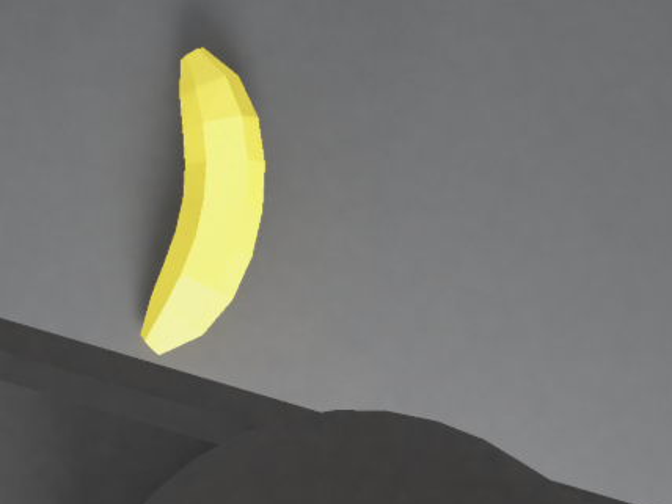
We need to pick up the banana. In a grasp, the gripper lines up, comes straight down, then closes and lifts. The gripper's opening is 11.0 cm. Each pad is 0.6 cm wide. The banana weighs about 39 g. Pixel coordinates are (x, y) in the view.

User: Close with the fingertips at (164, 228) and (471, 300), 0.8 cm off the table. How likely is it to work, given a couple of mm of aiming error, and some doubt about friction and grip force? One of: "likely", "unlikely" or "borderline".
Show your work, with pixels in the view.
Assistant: Way in: clear.
The fingers overlap it by 1.6 cm from their tips.
Width at the pads: 3.1 cm
Once gripped, the pads press on it about 10° from head-on.
Weight: about 39 g
Center of mass: (211, 202), 1.4 cm horizontally from the middle of where it's gripped
The pads can hold that.
Answer: likely
